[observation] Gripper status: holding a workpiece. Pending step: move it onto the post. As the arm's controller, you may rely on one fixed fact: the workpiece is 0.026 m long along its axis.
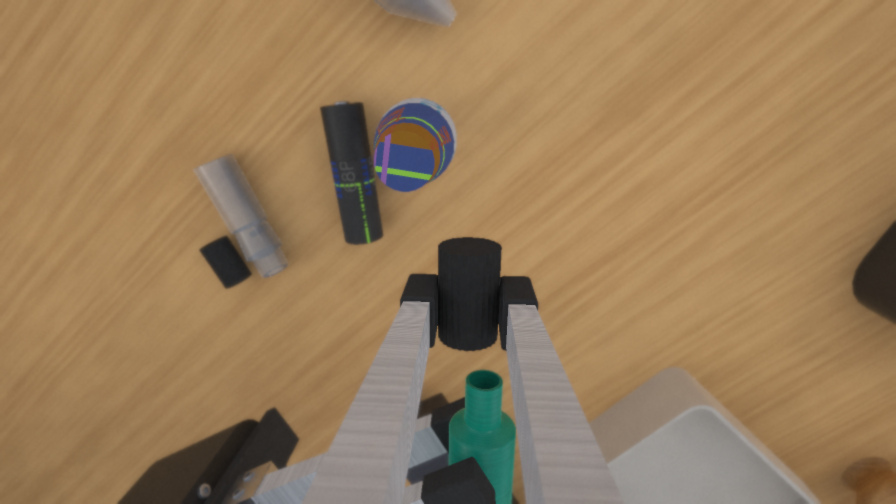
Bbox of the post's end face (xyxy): [465, 369, 503, 391]
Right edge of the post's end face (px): (503, 380)

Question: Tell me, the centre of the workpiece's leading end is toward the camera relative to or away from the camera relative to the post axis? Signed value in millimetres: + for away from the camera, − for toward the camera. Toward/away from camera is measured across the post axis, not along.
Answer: 0.4

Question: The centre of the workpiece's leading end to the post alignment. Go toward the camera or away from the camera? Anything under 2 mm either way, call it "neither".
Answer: neither
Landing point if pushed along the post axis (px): (466, 377)
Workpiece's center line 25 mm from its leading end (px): (469, 249)
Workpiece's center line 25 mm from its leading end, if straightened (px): (469, 249)
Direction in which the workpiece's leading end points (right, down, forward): [-0.01, 0.95, 0.32]
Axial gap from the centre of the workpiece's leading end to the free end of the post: 13.5 mm
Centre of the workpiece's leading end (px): (467, 335)
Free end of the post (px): (484, 379)
